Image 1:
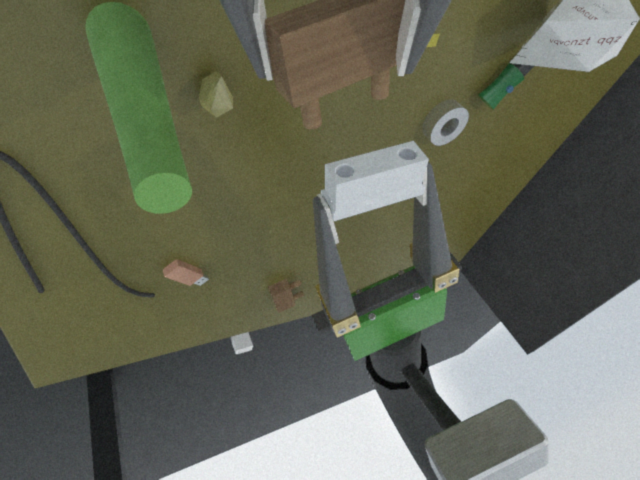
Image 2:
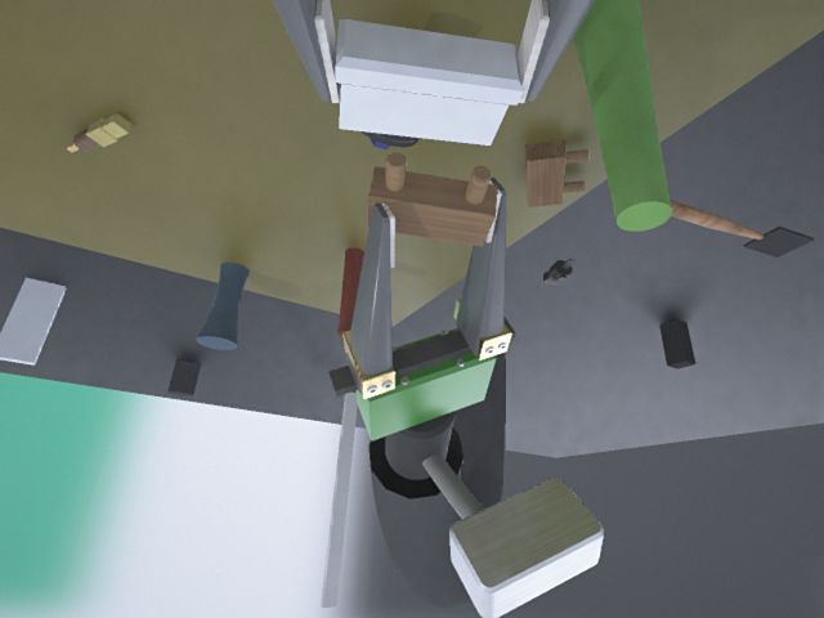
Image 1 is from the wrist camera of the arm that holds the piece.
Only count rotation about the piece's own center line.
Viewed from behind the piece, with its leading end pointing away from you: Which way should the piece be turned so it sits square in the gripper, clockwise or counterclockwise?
clockwise
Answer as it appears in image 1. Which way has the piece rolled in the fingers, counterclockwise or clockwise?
counterclockwise
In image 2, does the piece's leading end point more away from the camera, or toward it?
toward
